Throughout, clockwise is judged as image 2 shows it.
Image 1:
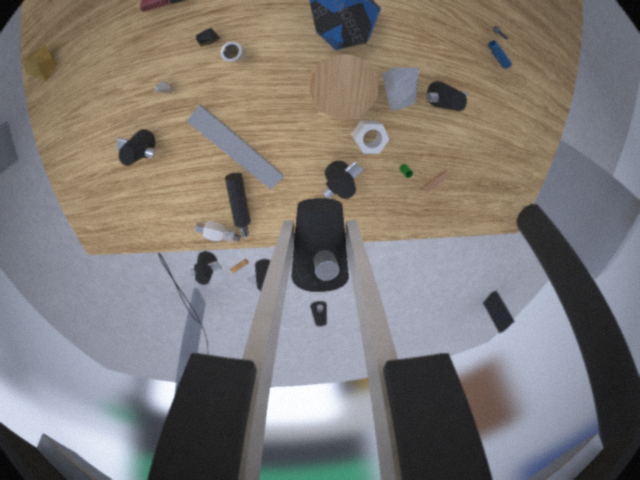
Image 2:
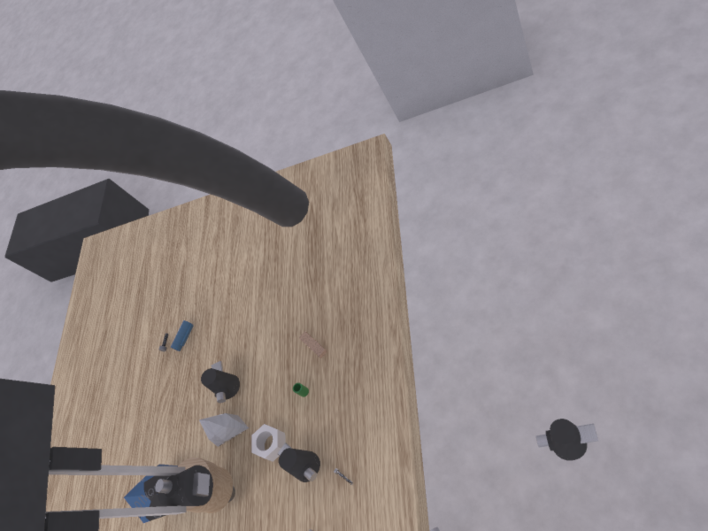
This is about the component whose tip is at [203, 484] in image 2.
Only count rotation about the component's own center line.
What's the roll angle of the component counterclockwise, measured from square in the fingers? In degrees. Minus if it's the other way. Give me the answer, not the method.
-7.6

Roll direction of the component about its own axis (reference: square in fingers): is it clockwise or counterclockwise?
Clockwise
